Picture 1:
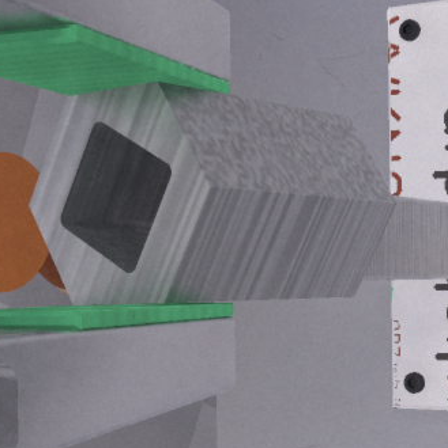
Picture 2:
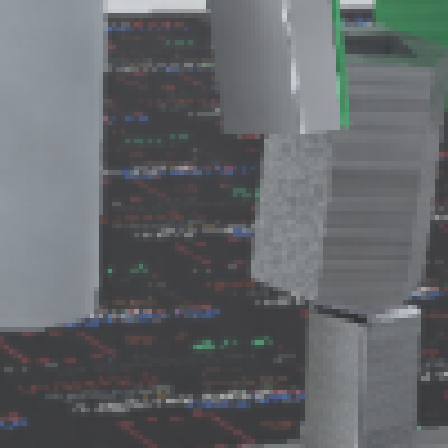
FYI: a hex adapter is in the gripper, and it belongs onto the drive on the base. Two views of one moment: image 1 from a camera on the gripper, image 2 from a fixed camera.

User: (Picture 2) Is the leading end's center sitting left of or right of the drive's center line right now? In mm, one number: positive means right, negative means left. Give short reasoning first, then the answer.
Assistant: Leading end at (337, 280), drive at (365, 304)
Gap along the axis ≈ 3.9 mm
Pushed straight on, it lands at (336, 304)
Its miss has a component of 28.9 px left
Scale that way ≈ 6.59 px/mm
Offset = 28.9 / 6.59 = 4.4 mm
Final answer: -4.4

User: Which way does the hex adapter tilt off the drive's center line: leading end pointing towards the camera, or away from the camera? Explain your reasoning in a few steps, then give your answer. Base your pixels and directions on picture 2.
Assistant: If it were straight, the hex adapter would be seen about 77° from end-on
It's seen about 72° from end-on
Its tail end leans 77 - 72 = 5° towards the camera, so its leading end points away from the camera
Final answer: away

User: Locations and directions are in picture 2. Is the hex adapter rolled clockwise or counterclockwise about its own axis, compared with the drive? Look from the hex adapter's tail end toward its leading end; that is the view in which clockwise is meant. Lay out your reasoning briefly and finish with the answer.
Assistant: Across its leading end, its midline runs from (255, 279) to (417, 280)
Matched to the drive, that would run from (276, 292) to (395, 268)
So it's rolled about 29° clockwise
Final answer: clockwise

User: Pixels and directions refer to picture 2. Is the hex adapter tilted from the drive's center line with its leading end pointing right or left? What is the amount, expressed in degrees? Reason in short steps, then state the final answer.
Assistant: Leading end at (337, 280)
30 mm back along its center line: (359, 93)
If it were straight, that would be at (345, 88)
The difference has a component of 14.6 px right
At about 6.69 px/mm, that's 14.6 / 6.69 = 2.2 mm
Its tail end leans asin(2.2 / 30) = 4° that way, so its leading end points left
Final answer: 4 degrees left
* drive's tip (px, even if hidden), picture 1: (305, 236)
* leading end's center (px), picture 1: (310, 210)
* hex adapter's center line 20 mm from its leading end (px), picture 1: (216, 203)
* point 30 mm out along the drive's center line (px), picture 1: (181, 230)
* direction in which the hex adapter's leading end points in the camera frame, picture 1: [0.59, -0.02, 0.81]
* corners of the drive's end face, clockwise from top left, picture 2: (314, 303), (364, 293), (414, 306), (366, 316)
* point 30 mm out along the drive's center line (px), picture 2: (373, 114)
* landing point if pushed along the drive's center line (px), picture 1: (323, 211)

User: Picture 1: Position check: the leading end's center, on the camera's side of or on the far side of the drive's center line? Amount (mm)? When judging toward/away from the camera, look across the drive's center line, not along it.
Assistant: 2.6 mm to the camera's side

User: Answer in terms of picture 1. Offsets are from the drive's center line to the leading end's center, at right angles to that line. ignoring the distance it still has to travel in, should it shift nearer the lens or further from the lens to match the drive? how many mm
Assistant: further from the lens, 2.6 mm

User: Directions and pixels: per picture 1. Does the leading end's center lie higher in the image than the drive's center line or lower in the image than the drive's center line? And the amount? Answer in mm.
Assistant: 3.6 mm higher

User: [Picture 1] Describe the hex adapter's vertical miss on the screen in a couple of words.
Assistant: Too far up
